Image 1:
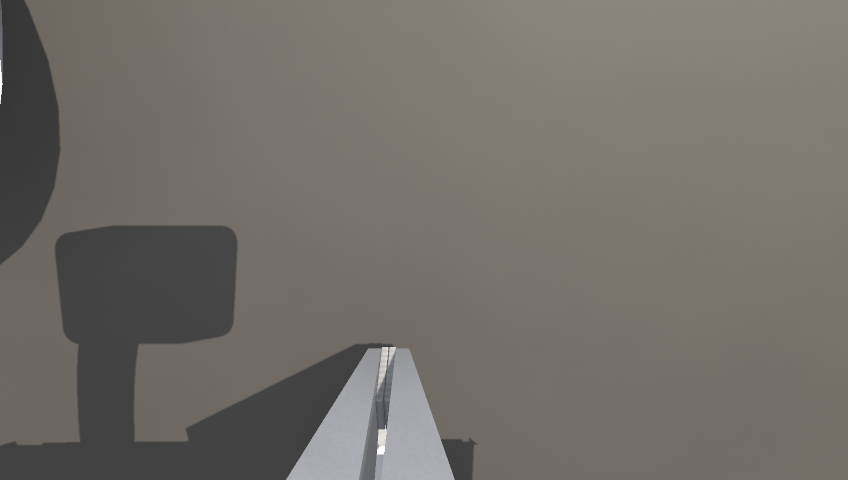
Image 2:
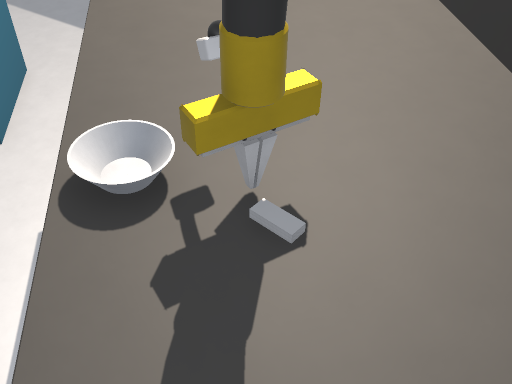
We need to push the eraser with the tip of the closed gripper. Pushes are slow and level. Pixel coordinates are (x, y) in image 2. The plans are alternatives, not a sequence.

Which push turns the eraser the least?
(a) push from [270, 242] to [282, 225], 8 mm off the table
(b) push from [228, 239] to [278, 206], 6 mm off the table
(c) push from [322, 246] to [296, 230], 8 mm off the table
(c)

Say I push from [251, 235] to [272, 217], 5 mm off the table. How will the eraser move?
It slides, and turns clockwise by about 25° (seen from above).

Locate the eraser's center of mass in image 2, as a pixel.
[277, 220]

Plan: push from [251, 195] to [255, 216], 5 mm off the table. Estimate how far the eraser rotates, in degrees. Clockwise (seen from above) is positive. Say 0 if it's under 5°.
-17

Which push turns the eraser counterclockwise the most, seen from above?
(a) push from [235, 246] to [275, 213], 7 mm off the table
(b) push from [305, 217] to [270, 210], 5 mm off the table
(b)

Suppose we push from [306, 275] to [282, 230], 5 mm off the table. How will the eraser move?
It slides, and turns counterclockwise by about 5° (seen from above).

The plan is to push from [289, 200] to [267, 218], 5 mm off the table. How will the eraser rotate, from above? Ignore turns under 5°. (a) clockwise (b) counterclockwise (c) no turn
b

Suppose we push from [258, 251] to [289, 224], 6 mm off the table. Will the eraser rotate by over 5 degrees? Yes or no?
Yes

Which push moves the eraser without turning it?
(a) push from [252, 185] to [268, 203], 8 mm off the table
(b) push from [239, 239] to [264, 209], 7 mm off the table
(a)
